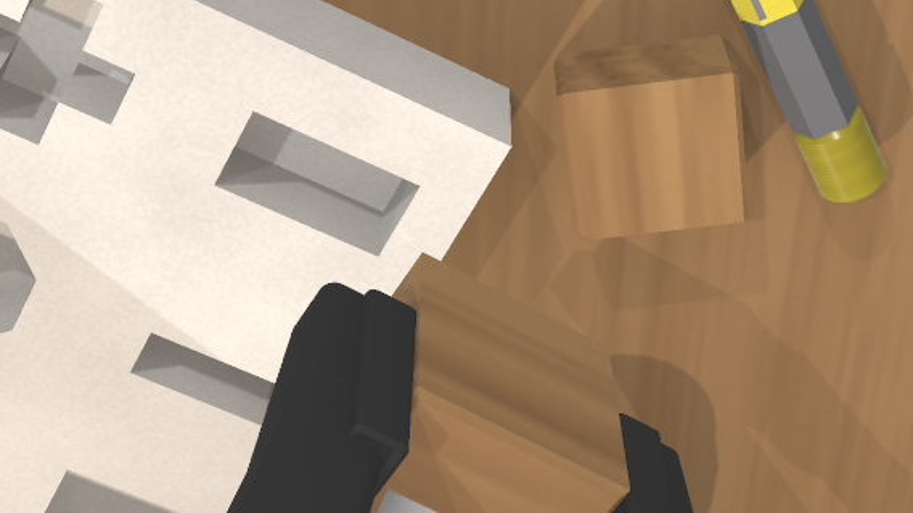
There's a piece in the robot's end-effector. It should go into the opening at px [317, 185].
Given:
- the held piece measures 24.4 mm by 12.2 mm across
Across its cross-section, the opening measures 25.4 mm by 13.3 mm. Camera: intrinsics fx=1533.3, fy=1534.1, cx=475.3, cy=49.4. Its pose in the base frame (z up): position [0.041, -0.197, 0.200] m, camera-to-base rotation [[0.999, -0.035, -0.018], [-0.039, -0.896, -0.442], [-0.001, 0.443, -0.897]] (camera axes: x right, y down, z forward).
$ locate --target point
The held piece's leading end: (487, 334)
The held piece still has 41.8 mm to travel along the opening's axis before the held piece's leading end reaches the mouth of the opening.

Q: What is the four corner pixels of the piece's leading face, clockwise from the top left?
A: (425, 256), (597, 344), (547, 409), (377, 324)
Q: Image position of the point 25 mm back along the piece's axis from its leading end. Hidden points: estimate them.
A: (492, 485)
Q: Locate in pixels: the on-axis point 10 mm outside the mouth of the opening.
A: (310, 225)
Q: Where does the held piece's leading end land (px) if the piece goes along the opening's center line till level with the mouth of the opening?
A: (486, 149)
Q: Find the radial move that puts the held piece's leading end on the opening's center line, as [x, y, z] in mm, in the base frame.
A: [-23.6, -4.9, 0.0]
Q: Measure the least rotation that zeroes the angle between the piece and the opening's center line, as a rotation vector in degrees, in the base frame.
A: [1, -1, 0]
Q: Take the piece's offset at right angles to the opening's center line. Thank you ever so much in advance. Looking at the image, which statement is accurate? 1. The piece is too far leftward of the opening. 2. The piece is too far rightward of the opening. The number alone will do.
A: 2
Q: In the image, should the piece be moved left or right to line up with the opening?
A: Left
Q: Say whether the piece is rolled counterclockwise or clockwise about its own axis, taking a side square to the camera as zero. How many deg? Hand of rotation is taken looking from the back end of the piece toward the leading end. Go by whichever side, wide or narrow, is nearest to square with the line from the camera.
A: clockwise, 33.4°
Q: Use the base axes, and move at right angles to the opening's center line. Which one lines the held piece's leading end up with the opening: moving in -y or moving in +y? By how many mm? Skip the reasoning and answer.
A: -y, 4.9 mm
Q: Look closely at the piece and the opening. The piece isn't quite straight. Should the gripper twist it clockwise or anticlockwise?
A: anticlockwise
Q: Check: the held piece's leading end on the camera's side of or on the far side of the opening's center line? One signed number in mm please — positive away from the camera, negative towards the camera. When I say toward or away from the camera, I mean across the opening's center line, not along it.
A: -8.1
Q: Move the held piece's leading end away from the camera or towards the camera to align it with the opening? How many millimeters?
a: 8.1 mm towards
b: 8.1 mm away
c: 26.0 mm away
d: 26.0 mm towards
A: b
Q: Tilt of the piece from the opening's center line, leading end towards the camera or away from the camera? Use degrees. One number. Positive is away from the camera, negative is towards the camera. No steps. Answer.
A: +1.5
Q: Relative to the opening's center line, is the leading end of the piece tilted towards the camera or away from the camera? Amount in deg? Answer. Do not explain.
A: away, 1.5°
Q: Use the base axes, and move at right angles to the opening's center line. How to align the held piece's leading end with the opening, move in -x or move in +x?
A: -x
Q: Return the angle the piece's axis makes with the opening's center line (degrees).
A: 1.6°
